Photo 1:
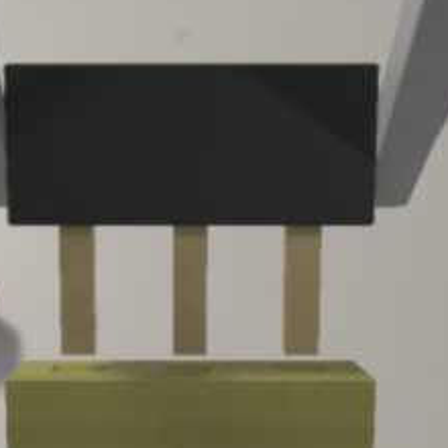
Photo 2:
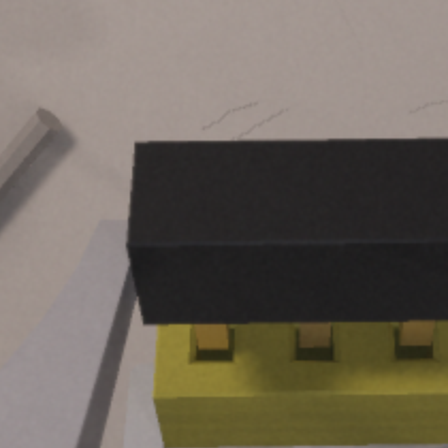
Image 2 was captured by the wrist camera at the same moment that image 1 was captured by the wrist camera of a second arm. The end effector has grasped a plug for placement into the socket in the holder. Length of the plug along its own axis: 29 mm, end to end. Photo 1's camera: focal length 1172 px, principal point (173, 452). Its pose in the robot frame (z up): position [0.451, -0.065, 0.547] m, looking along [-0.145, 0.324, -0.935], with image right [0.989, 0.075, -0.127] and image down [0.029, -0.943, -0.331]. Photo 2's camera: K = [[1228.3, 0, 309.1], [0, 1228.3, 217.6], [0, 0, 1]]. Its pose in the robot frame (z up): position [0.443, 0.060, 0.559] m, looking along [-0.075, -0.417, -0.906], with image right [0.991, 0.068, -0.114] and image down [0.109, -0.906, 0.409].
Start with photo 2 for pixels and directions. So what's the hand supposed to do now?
It's lined up and straight, so push it straight in.
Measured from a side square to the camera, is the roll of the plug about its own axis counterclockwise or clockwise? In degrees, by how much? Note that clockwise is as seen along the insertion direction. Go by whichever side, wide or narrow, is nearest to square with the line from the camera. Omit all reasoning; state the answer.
Counterclockwise, 1°
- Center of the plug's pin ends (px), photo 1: (189, 353)
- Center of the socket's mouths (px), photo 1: (189, 367)
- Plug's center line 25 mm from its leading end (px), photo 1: (190, 114)
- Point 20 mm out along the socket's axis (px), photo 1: (190, 179)
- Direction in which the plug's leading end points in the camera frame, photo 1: [0.00, 0.98, 0.20]
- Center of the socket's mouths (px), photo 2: (314, 340)
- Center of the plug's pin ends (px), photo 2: (314, 333)
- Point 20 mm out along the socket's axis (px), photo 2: (315, 249)
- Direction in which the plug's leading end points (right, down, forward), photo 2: [0.00, 0.57, 0.82]
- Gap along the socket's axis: 1.6 mm
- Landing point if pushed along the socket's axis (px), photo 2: (314, 340)
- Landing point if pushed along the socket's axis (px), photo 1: (189, 367)
